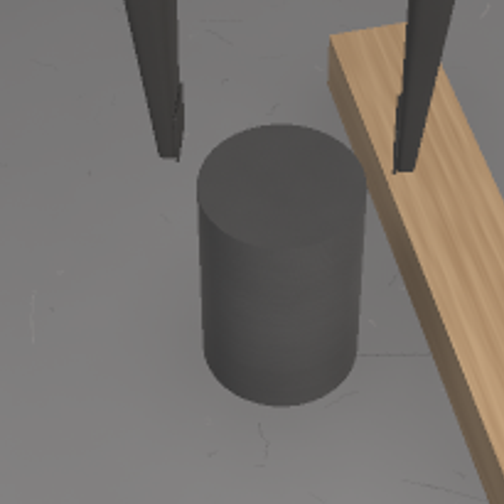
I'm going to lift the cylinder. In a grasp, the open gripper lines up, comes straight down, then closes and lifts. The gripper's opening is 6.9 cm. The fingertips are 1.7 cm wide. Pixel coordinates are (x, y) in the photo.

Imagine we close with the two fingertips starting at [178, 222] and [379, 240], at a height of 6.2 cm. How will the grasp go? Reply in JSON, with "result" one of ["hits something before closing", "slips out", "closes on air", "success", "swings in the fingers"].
{"result": "success"}
